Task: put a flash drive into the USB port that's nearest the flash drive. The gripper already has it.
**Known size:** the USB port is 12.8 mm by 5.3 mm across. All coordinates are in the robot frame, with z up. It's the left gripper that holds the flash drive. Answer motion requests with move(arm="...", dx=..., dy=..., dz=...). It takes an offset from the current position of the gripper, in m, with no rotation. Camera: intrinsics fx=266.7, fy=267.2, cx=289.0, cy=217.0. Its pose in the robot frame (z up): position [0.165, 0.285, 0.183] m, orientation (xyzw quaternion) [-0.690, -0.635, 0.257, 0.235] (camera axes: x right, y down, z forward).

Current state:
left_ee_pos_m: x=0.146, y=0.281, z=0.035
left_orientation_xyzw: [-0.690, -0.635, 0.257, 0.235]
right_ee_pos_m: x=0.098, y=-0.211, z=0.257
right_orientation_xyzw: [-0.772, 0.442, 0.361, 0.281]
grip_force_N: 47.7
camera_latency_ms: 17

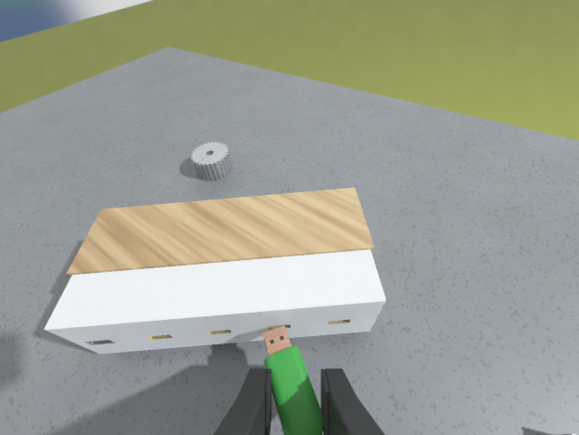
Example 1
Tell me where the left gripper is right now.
x=0.146, y=0.281, z=0.035

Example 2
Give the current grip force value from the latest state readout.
47.7 N

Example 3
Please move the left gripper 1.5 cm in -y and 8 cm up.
move(arm="left", dx=0.000, dy=-0.015, dz=0.080)
